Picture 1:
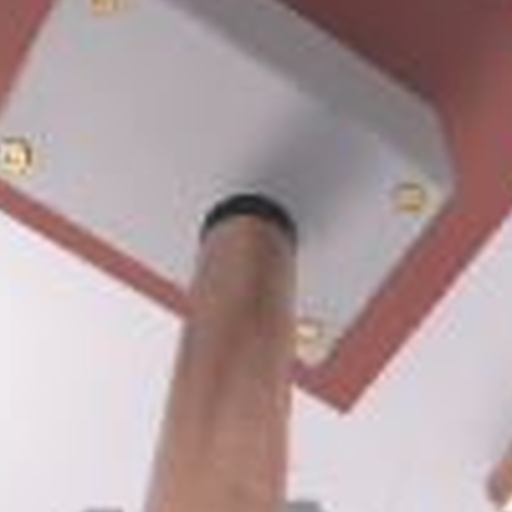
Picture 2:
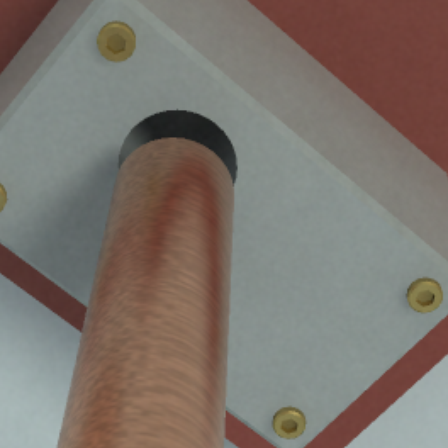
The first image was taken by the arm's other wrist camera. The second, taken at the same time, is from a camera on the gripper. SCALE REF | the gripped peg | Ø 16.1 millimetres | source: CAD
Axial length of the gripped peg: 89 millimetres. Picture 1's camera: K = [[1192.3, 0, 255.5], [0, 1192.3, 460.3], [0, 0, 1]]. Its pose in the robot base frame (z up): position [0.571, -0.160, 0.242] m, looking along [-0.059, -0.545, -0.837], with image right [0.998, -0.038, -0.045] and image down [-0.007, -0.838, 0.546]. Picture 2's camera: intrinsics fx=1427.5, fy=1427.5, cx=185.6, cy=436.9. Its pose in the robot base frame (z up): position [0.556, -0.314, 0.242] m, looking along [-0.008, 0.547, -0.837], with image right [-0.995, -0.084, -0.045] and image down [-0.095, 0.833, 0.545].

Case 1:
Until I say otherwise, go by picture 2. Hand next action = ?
It's lined up and straight, so push it straight in.
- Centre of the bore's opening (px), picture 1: (249, 241)
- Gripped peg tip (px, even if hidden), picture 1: (247, 258)
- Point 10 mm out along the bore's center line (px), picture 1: (246, 266)
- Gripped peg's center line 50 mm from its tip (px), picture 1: (226, 419)
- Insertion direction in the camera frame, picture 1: [0.05, -0.55, 0.84]
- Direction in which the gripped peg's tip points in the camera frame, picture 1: [0.05, -0.55, 0.84]
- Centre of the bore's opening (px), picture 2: (177, 167)
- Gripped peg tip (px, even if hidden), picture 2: (174, 189)
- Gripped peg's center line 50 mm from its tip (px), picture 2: (150, 379)
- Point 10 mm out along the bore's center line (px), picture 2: (173, 196)
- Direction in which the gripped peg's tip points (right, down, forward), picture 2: [0.05, -0.55, 0.84]
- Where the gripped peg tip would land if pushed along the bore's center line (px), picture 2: (177, 167)
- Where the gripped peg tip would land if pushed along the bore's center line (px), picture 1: (249, 240)
